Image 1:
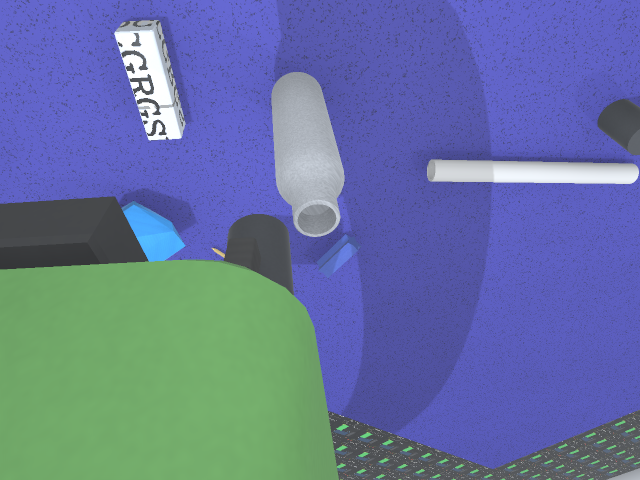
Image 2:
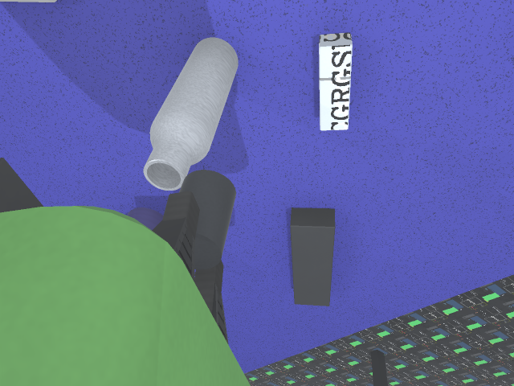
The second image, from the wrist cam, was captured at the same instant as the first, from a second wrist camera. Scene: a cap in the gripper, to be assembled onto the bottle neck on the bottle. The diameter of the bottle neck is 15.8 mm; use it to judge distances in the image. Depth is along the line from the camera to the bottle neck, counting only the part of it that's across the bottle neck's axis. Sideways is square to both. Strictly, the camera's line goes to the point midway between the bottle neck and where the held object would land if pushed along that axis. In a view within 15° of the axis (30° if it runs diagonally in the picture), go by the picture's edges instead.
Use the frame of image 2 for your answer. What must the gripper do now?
Shift the cap 17.1 mm to the left and 8.9 mm further from the camera. Then guide it straight on.
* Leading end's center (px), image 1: (258, 237)
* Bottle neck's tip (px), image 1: (317, 219)
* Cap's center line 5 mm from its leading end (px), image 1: (258, 247)
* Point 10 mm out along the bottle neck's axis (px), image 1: (320, 239)
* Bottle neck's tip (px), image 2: (163, 176)
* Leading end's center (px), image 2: (209, 189)
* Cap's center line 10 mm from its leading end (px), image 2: (203, 210)
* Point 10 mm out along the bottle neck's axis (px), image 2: (155, 194)
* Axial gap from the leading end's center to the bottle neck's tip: 6.9 mm
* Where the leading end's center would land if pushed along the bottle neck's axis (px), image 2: (213, 176)
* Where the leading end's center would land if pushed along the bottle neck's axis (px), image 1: (258, 223)
